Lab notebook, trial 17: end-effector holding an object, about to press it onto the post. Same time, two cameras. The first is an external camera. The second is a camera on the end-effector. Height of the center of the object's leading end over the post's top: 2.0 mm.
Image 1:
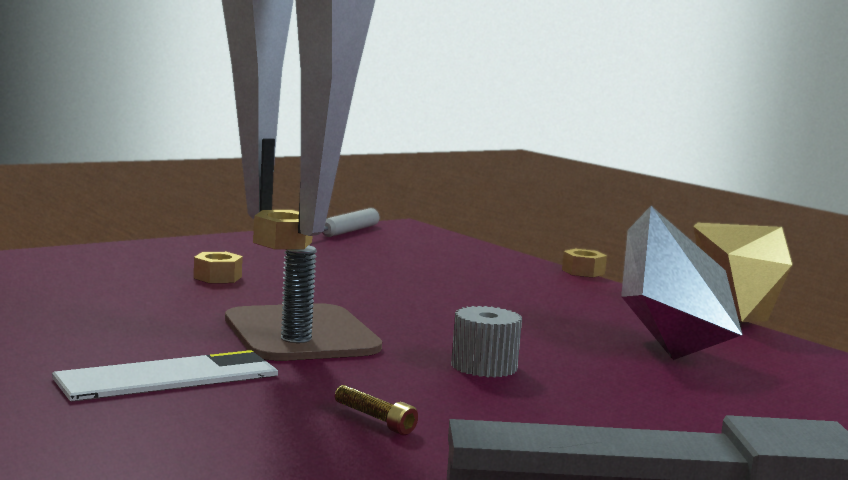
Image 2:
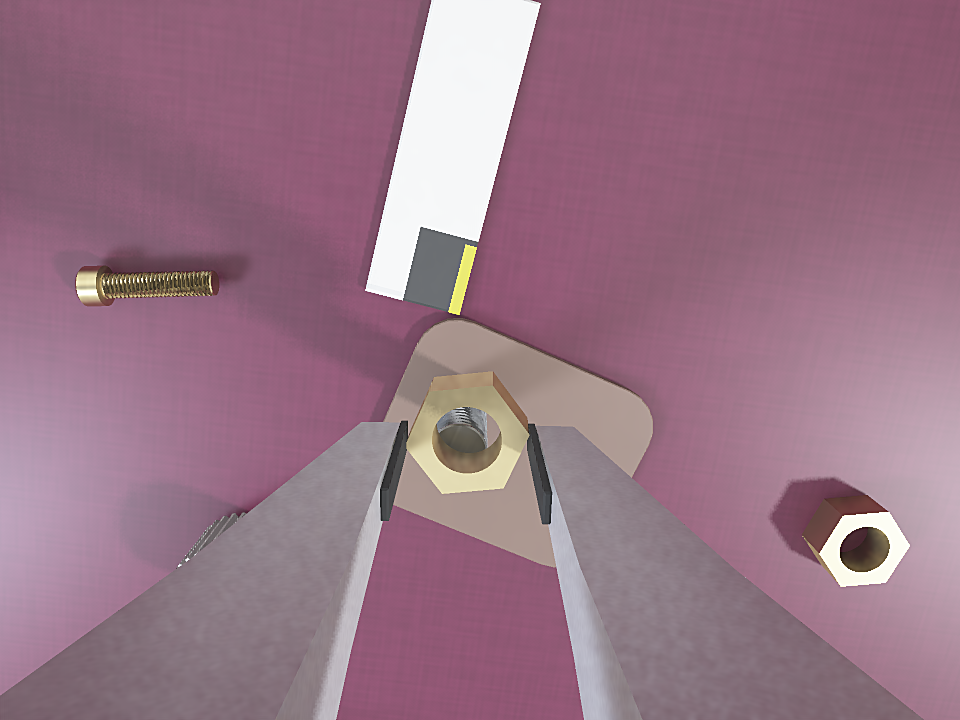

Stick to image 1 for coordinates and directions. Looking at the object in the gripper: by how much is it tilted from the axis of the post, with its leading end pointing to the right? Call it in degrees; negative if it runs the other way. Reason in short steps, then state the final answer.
Leading end at (282, 243)
10 mm back along its center line: (284, 216)
If it were straight, that would be at (283, 216)
The difference has a component of 0.5 px to the right
At about 2.78 px/mm, that's 0.5 / 2.78 = 0.2 mm
Its rear end leans asin(0.2 / 10) = 1° that way, so its leading end points to the left
Answer: -1

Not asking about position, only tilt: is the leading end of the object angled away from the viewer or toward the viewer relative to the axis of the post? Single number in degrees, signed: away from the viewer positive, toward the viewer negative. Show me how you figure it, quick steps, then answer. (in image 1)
If it were straight, the object would be seen about 78° from end-on
It's seen about 76° from end-on
Its rear end leans 78 - 76 = 2° toward the viewer, so its leading end points away from the viewer
Answer: 2

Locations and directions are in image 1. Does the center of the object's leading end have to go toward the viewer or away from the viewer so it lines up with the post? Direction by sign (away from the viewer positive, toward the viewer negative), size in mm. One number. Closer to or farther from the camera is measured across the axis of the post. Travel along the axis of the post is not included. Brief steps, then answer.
Image 1: leading end at (282, 243), post at (300, 247)
Image 2: leading end at (469, 422), post at (458, 452)
Let g be the gap along the axis, d the offset away from image 1's camera, and s the offset to the right in image 1
s ≈ -6.6 mm
In image 1 it looks 1.4 mm out along the axis: 0.98 g + 0.22 d = 1.4
In image 2 it looks 1.8 mm across the axis (right is positive): 0.8 d - 0.6 s = 1.8
Solving: g = 2.0 mm, d = -2.7 mm
Answer: 2.7
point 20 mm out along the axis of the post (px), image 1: (303, 194)
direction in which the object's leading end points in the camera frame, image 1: [-0.09, 0.97, 0.23]
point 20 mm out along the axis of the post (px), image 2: (455, 495)
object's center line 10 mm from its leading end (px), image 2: (466, 440)
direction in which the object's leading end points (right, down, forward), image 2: [0.02, -0.23, 0.97]
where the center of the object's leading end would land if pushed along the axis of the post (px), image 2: (469, 419)
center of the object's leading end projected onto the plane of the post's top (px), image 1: (282, 248)

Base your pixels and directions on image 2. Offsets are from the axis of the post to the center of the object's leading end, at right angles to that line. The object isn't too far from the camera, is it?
No, it isn't.

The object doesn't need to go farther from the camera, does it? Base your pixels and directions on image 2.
Yes, it does.
